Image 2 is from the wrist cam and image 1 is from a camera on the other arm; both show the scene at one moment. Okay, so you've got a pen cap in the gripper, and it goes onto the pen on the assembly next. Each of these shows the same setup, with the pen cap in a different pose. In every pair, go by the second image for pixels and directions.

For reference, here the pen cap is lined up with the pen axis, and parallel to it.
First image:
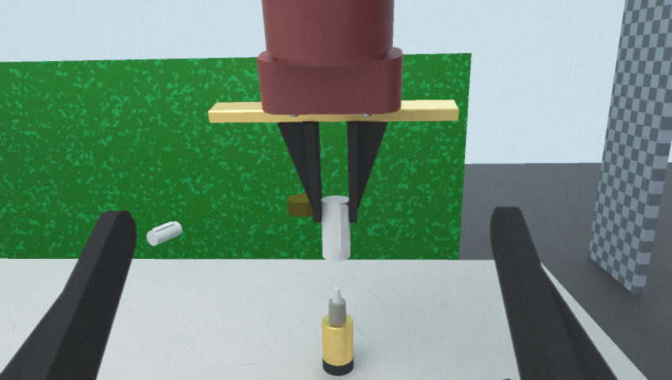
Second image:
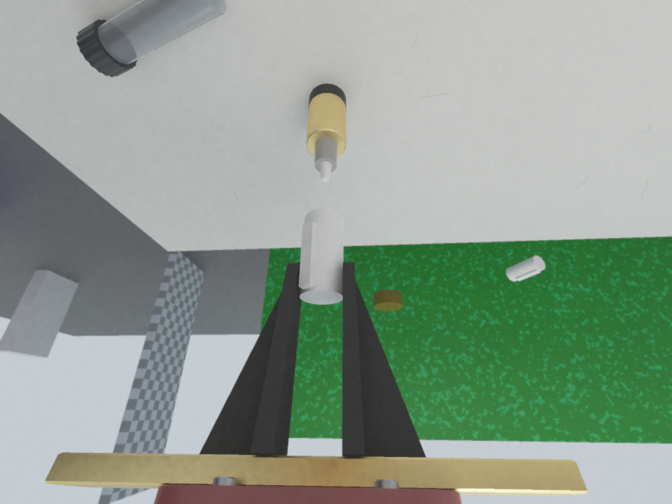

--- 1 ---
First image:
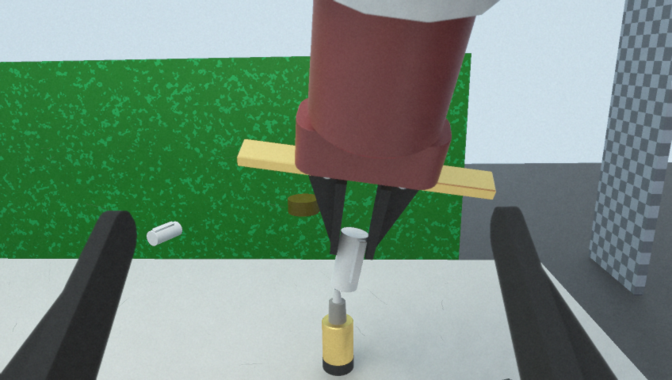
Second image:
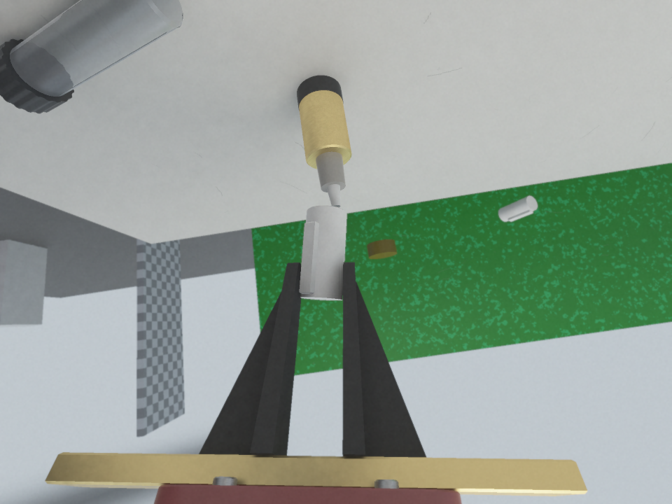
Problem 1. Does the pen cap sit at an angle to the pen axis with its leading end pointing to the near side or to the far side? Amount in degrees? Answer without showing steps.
1° to the near side
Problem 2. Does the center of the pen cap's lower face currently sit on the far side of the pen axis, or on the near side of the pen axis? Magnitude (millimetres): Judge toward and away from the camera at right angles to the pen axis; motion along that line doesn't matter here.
0.1 mm to the far side
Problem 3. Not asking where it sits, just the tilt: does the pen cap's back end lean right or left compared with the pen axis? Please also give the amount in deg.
11° left
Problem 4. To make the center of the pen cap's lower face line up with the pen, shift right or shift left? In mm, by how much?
3.9 mm right
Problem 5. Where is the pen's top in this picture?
(336, 206)

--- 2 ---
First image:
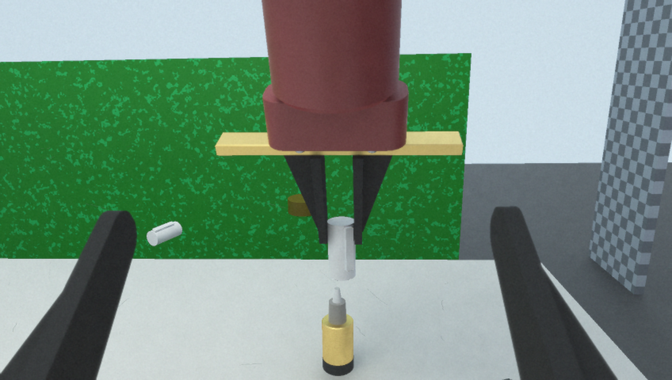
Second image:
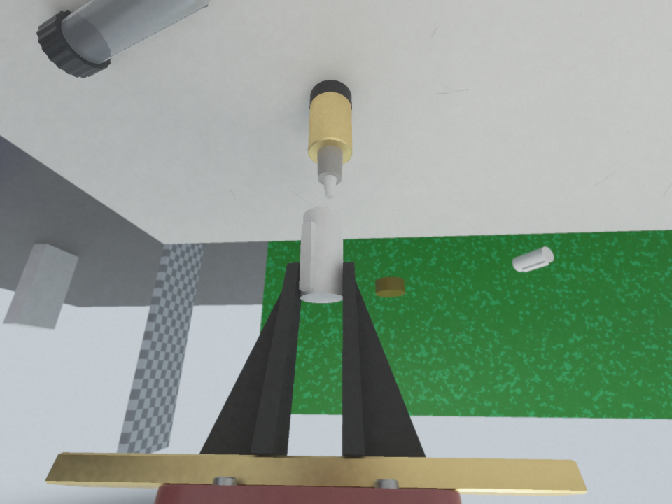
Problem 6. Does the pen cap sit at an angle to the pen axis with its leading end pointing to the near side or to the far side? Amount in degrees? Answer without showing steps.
0°
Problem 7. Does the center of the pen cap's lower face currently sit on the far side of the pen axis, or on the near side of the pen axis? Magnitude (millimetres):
4.5 mm to the far side
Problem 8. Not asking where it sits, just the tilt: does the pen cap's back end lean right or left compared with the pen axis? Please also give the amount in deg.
1° right
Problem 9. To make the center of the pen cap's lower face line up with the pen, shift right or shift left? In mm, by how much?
2.5 mm right
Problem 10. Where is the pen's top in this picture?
(329, 196)

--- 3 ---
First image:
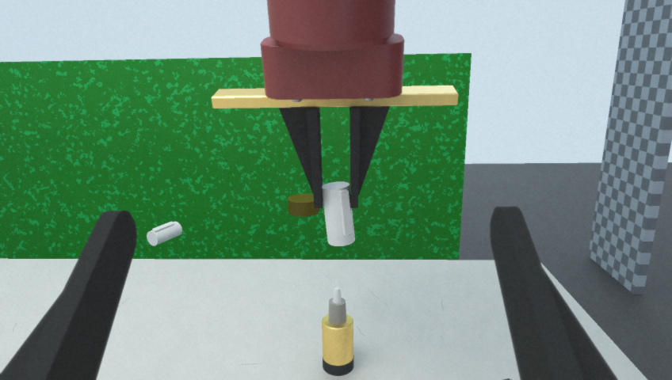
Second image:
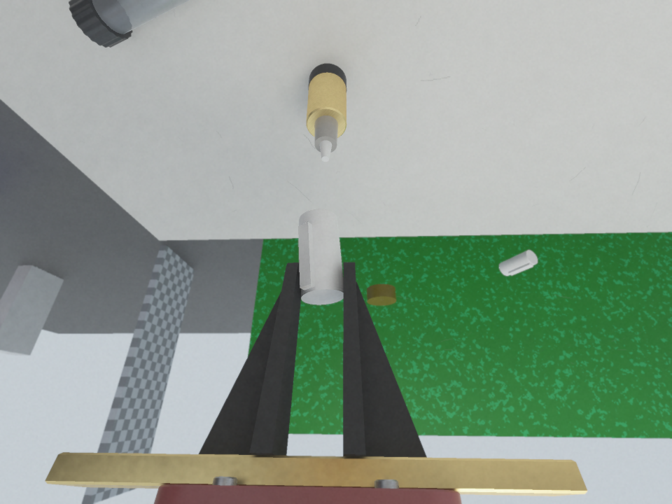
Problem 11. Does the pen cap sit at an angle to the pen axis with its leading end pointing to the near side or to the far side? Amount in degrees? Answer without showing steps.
1° to the far side
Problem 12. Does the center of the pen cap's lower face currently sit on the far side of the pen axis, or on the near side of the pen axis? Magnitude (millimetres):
6.3 mm to the far side
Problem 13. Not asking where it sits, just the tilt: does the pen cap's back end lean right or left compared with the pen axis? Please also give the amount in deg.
5° right
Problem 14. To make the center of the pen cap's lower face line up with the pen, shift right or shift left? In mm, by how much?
2.1 mm right
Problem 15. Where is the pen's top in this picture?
(325, 159)
